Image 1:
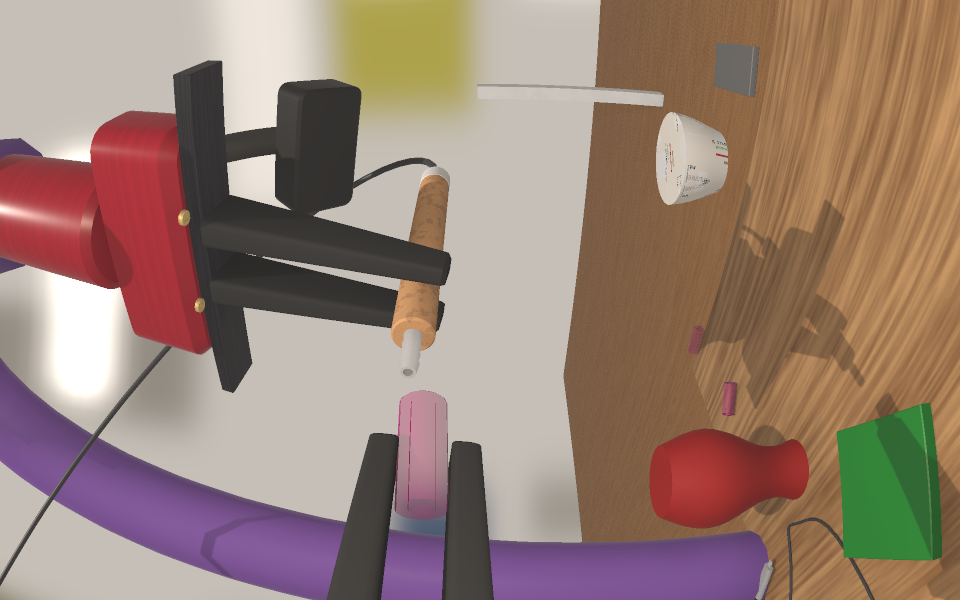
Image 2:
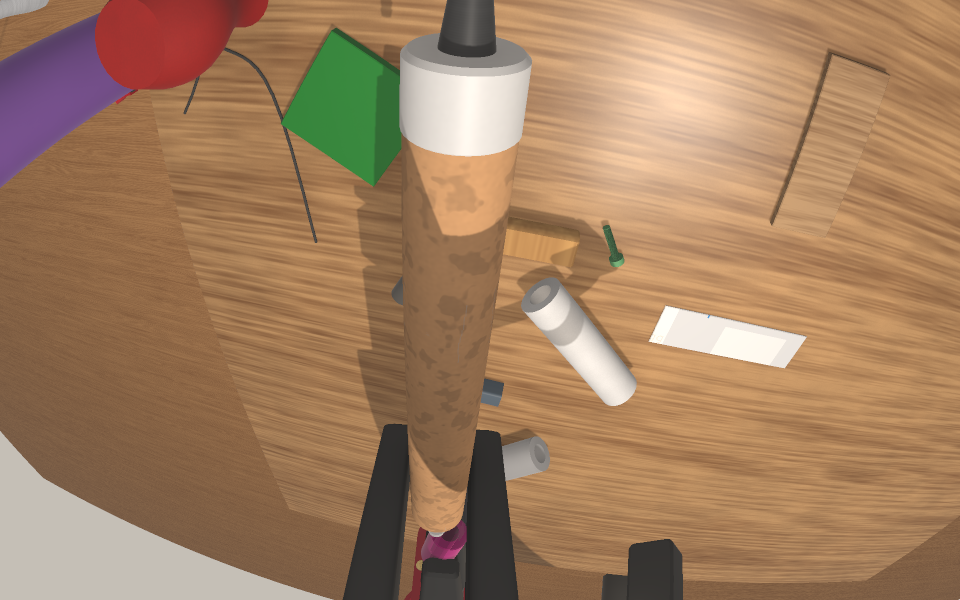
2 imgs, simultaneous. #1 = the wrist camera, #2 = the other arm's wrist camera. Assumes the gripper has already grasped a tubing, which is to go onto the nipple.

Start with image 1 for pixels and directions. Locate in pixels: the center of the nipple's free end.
[408, 372]
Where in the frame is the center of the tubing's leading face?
[423, 403]
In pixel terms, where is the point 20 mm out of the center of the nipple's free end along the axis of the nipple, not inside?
[400, 433]
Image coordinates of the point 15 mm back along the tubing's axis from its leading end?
[422, 460]
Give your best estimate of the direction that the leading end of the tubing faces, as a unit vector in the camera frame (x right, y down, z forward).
[-0.04, -0.69, 0.72]
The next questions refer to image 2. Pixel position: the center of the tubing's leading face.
[449, 532]
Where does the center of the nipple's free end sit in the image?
[436, 529]
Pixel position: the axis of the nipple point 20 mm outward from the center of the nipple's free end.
[435, 552]
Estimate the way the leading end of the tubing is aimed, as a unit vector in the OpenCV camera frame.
[0.19, -0.66, -0.73]
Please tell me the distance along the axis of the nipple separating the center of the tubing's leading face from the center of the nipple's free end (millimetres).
13
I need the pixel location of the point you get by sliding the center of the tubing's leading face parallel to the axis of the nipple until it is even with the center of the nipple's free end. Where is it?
[451, 515]
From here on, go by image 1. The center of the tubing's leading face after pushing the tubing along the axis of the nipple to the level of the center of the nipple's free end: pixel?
[427, 363]
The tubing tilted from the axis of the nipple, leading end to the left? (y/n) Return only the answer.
yes
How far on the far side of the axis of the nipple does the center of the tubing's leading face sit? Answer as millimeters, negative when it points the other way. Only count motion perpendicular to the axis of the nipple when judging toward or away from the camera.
-4
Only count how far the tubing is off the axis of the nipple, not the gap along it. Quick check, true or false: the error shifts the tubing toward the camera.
True
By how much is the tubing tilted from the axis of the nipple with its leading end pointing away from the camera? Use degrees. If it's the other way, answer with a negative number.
-7
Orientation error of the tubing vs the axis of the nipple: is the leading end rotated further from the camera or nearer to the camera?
nearer
